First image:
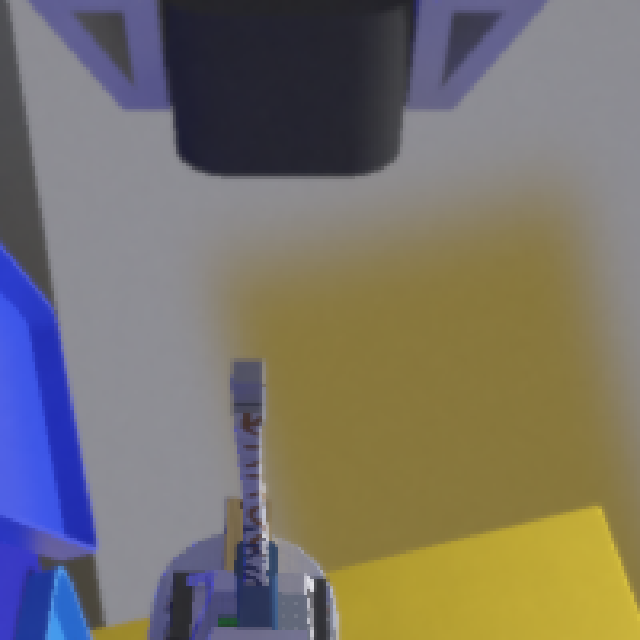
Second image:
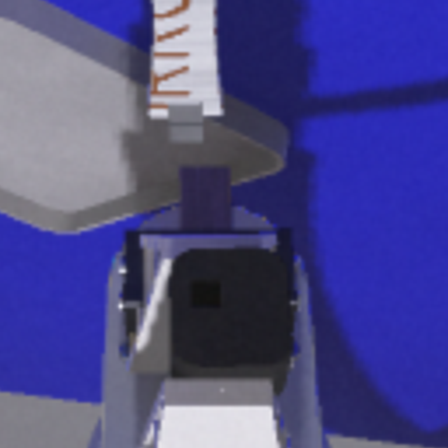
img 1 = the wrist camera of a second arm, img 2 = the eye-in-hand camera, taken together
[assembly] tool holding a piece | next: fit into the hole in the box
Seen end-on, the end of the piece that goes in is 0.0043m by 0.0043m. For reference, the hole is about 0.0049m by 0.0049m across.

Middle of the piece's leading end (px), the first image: (247, 371)
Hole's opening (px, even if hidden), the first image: (264, 92)
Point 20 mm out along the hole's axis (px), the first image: (267, 244)
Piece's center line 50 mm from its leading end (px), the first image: (256, 563)
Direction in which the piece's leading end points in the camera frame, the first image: [0.00, -0.67, -0.74]
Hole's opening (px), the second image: (205, 292)
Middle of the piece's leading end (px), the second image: (185, 128)
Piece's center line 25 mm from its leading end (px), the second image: (184, 13)
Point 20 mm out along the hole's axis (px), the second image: (206, 236)
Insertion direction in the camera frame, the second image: [0.02, 0.63, 0.78]
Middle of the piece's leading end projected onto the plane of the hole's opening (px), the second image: (187, 274)
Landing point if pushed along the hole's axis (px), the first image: (234, 76)
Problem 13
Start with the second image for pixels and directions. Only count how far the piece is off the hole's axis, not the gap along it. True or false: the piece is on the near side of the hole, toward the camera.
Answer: False
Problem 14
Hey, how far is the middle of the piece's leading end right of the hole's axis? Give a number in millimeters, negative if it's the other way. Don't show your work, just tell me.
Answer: -3.0
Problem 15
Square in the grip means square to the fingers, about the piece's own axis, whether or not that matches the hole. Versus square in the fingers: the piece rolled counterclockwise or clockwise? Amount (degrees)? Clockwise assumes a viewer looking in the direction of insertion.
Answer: Can't tell exactly from this view: somewhere between 9° clockwise and 21° counterclockwise. A closer look or another angle would help.
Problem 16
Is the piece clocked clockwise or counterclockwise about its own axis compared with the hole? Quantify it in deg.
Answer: Unclear from this view: probably between 9° clockwise and 21° counterclockwise. I'd look again from closer, or from another side.
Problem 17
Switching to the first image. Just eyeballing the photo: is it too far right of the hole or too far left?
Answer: It's too far left.
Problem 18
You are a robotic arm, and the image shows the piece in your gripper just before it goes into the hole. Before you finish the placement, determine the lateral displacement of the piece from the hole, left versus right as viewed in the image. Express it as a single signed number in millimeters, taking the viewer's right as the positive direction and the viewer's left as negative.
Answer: -3.0 mm
